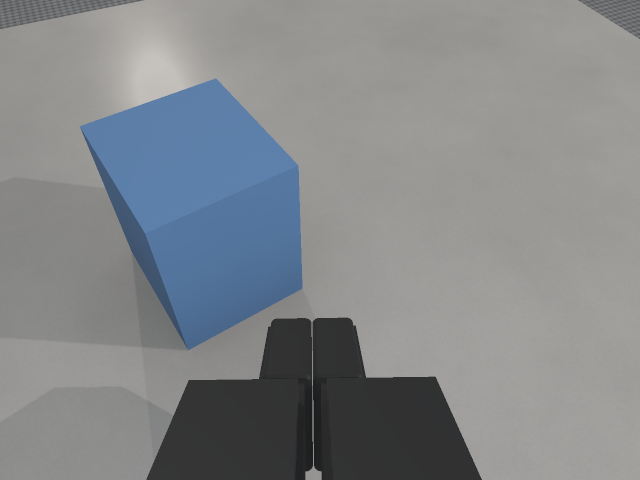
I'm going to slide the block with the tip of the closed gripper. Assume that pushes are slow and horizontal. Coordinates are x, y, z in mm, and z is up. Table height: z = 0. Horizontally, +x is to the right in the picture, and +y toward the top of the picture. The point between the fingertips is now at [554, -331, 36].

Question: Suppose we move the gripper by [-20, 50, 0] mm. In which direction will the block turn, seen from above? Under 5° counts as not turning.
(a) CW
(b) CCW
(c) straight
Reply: b

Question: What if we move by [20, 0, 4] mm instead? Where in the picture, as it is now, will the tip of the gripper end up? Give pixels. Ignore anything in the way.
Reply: [398, 349]

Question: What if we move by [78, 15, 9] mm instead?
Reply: [637, 286]

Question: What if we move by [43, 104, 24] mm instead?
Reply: [447, 32]

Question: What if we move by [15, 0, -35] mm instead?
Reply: [366, 417]
